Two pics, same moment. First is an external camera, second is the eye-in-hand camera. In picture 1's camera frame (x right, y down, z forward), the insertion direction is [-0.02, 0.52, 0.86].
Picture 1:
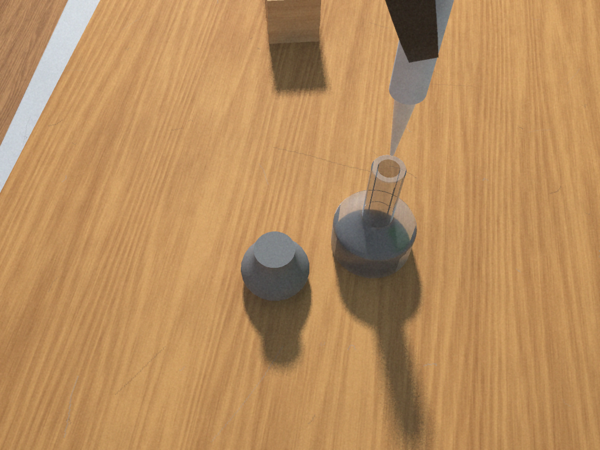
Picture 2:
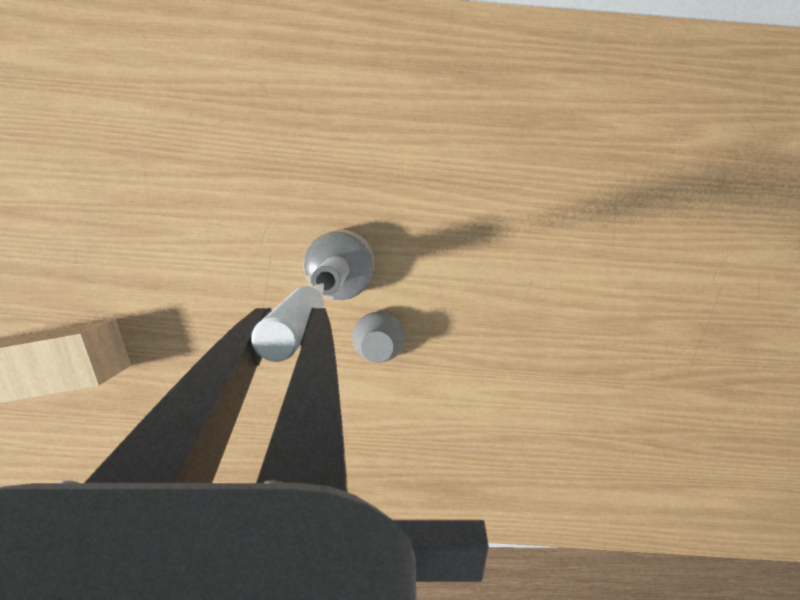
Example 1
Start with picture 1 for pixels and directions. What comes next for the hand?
It's lined up and straight, so slide it straight in.
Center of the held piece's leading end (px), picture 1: [391, 154]
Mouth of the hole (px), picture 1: [388, 168]
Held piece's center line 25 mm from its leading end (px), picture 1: [401, 114]
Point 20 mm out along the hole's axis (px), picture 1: [396, 139]
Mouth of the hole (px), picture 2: [325, 280]
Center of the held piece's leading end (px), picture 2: [322, 285]
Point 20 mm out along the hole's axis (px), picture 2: [318, 288]
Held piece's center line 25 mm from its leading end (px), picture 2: [312, 296]
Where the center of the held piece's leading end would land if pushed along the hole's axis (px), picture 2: [325, 281]
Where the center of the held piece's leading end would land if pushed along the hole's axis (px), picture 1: [388, 168]
